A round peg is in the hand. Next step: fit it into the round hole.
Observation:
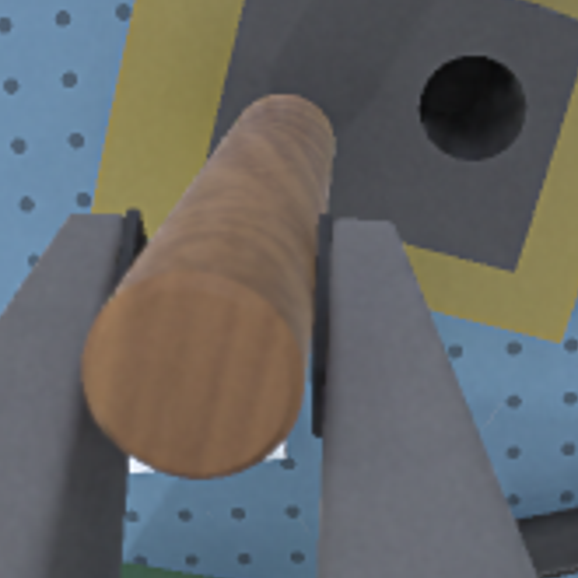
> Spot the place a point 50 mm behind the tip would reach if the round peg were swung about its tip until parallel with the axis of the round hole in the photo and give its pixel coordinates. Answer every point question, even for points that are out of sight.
[246, 245]

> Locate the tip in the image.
[283, 143]

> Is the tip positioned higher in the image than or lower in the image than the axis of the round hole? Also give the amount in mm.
lower, 4.3 mm

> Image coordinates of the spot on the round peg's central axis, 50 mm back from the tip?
[246, 235]

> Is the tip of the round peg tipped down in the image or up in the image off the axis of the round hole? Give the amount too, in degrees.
down, 1°

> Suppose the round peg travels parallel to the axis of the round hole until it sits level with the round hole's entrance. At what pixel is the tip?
[285, 137]

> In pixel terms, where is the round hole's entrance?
[473, 108]

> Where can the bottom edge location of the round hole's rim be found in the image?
[471, 160]

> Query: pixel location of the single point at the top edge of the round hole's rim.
[474, 55]
